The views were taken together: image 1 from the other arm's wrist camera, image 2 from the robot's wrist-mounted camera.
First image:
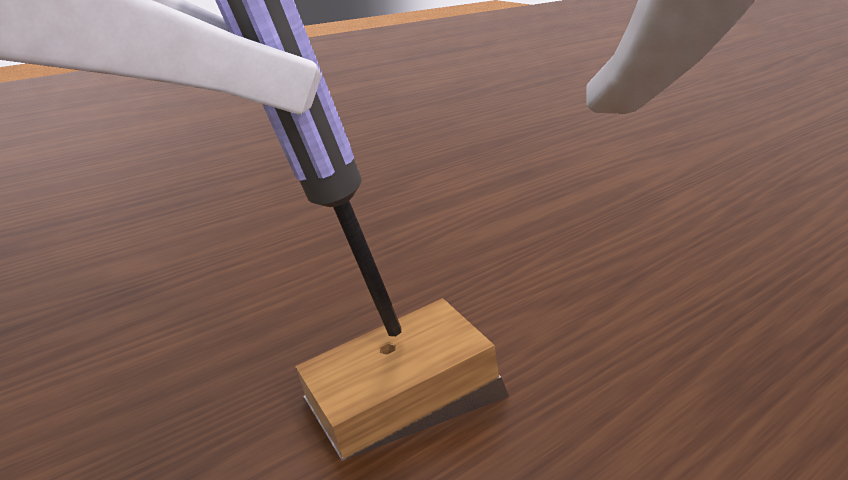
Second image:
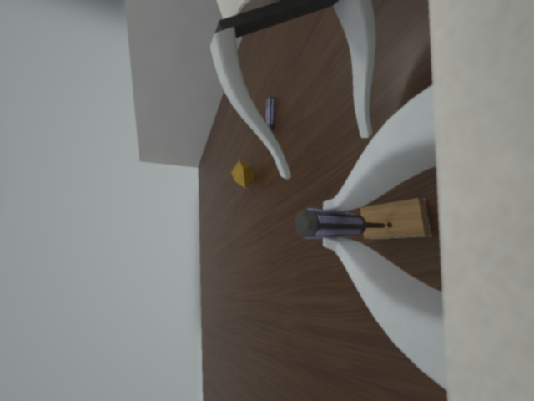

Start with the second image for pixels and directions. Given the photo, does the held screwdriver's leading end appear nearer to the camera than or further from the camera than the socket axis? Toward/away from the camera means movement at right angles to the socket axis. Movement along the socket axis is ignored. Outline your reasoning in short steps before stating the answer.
The second image: tip at (382,225), socket at (389,225)
The first image: tip at (395,332), socket at (387,348)
Let g be the gap along the axis, d the offset away from the second image's camera, and s the offset downward in the second image
s ≈ 0.5 mm
In the second image it looks 4.8 mm out along the axis: 0.43 g + 0.9 d = 4.8
In the first image it looks 3.7 mm out along the axis: 0.78 g + 0.12 d + 0.61 s = 3.7
Solving: g = 3.8 mm, d = 3.5 mm
Answer: further
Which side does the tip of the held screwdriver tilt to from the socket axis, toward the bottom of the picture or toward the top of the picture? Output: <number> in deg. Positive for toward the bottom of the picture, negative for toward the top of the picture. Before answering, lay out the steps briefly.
Tip at (382,225)
50 mm back along its center line: (355,224)
If it were straight, that would be at (346,225)
The difference has a component of 0.4 px toward the top of the picture
At about 1.46 px/mm, that's 0.4 / 1.46 = 0.3 mm
Its tail end leans asin(0.3 / 50) = 0° that way
Answer: 0
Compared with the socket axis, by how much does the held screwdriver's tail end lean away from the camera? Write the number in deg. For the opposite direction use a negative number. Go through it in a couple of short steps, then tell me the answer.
Tip at (382,225)
50 mm back along its center line: (355,224)
If it were straight, that would be at (346,225)
The difference has a component of 8.6 px nearer to the camera
At about 1.27 px/mm, that's 8.6 / 1.27 = 6.8 mm
Its tail end leans asin(6.8 / 50) = 8° that way, so its tip points further from the camera
Answer: -8
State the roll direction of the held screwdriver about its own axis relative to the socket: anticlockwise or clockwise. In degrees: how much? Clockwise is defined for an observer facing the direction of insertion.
6° anticlockwise
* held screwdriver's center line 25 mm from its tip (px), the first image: (366,263)
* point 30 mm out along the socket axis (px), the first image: (365,260)
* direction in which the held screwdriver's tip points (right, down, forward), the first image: [0.28, 0.79, 0.54]
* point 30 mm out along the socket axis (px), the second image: (369,224)
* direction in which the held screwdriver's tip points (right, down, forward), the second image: [0.72, 0.09, 0.69]
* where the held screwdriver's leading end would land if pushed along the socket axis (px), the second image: (385,225)
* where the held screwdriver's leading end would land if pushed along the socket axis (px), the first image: (397,342)
